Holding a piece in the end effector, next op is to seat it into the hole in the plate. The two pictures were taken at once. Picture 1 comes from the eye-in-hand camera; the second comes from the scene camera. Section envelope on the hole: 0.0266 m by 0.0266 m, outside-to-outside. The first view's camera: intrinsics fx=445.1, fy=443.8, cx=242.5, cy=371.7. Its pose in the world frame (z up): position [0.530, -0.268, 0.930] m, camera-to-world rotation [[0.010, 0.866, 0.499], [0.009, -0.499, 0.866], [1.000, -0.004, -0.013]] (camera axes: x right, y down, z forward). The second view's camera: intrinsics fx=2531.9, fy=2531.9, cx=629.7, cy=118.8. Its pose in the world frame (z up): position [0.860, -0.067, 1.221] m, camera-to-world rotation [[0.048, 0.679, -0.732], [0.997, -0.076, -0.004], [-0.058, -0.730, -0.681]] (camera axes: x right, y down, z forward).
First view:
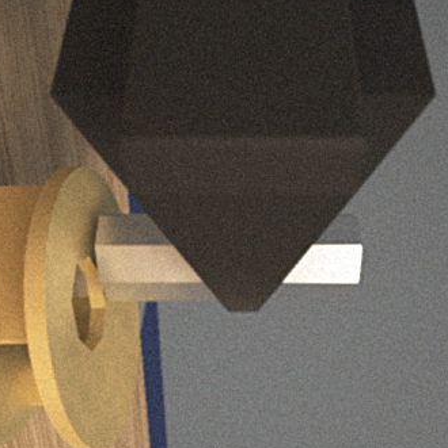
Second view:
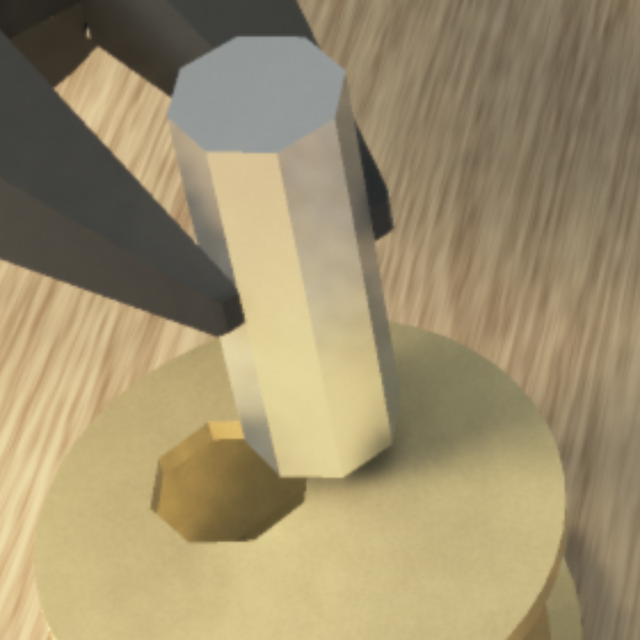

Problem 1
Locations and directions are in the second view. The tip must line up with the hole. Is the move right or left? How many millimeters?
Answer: left, 17.9 mm
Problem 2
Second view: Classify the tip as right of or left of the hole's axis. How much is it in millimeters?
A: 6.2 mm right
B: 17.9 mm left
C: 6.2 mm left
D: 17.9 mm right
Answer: D
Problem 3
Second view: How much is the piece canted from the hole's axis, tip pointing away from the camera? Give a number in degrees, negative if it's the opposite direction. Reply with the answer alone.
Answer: 0.7
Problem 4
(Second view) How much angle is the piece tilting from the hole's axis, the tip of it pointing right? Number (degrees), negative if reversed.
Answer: -0.4
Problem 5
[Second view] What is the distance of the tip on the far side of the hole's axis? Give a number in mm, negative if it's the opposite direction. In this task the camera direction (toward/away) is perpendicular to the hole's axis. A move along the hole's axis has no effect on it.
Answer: 5.9
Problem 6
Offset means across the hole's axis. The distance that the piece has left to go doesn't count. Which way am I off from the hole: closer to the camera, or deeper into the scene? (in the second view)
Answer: Deeper into the scene.
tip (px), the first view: (109, 257)
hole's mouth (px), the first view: (90, 304)
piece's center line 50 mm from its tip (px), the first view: (264, 257)
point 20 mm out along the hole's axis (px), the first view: (156, 304)
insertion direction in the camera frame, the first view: [-1.00, 0.00, 0.01]
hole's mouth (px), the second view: (230, 480)
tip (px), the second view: (323, 417)
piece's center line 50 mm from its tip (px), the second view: (282, 218)
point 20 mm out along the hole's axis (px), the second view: (210, 404)
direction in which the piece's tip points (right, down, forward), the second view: [0.05, 0.72, 0.69]
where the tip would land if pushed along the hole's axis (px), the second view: (325, 429)
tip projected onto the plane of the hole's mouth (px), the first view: (99, 257)
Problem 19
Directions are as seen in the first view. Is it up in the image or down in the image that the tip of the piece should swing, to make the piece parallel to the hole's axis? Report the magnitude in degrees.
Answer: down, 0.4°
